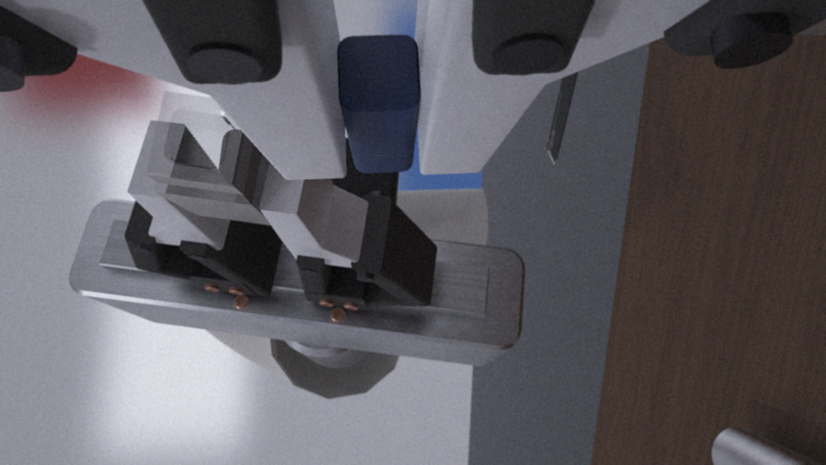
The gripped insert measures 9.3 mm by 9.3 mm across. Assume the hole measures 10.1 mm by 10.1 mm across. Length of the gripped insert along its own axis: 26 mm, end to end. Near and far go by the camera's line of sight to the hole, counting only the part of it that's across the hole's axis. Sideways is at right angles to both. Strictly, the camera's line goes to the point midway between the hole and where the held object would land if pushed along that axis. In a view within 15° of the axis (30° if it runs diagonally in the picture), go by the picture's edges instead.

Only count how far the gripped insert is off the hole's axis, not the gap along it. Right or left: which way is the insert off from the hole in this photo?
It's off to the right.
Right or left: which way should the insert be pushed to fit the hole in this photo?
It should be pushed to the left.
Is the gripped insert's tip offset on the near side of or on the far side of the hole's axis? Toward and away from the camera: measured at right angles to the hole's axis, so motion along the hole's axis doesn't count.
Near side
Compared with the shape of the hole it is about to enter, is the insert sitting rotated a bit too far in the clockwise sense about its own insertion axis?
No
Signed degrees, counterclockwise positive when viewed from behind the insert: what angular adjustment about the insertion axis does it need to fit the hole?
-10.7
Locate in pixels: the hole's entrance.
[198, 137]
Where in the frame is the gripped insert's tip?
[383, 144]
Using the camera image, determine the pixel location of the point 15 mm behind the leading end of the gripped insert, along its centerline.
[380, 108]
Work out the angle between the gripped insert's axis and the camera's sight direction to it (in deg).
18.8
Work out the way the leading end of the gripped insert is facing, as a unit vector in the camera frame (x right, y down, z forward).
[-0.03, 0.18, 0.98]
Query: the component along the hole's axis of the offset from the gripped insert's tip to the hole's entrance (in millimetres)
12.8
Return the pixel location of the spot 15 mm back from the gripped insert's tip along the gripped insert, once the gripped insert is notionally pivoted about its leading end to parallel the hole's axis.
[380, 108]
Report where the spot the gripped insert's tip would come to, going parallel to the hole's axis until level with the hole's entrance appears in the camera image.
[384, 167]
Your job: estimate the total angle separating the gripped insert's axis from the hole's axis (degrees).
0.0
